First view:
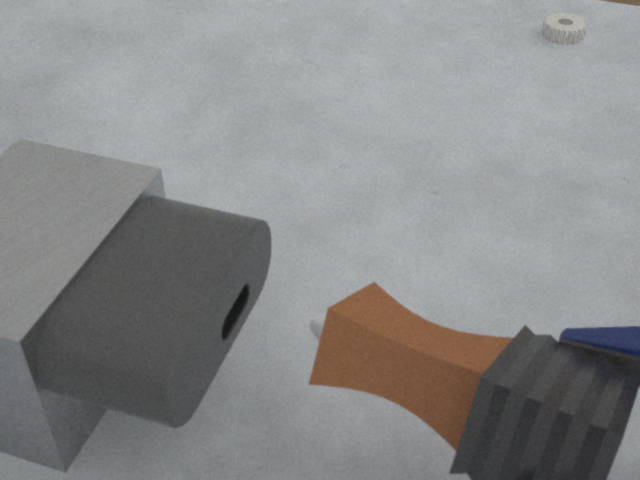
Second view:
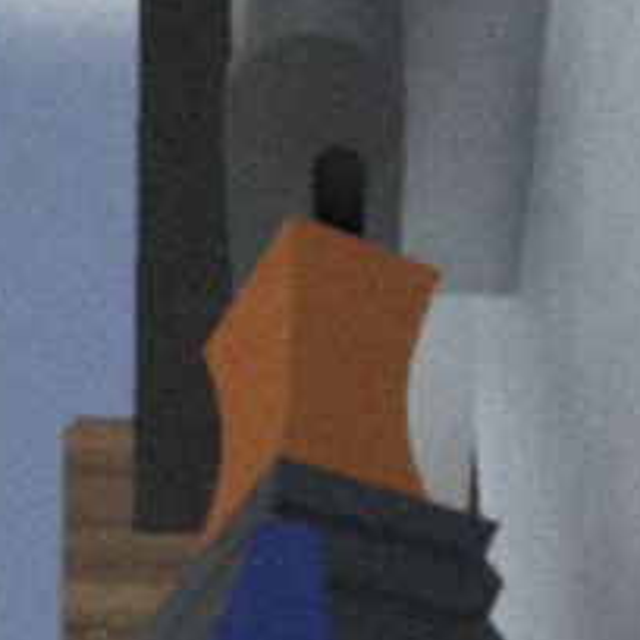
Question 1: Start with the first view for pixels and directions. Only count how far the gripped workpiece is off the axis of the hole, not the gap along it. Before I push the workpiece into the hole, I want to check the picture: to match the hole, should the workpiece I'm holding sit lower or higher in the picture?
lower

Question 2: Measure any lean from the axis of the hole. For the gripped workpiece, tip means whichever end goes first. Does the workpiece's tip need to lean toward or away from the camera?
It needs to lean toward the camera.

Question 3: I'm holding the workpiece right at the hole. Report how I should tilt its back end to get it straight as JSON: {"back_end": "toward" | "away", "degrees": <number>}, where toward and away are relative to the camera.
{"back_end": "away", "degrees": 8}

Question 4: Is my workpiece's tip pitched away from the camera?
Yes.

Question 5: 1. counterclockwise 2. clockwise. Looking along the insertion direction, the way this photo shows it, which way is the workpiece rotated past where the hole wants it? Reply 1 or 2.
2

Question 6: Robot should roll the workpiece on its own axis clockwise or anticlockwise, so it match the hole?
anticlockwise

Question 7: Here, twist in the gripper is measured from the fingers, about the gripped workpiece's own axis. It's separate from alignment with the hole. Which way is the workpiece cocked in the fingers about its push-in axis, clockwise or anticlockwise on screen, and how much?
clockwise, 26°

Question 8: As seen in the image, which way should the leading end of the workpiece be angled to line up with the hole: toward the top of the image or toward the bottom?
bottom
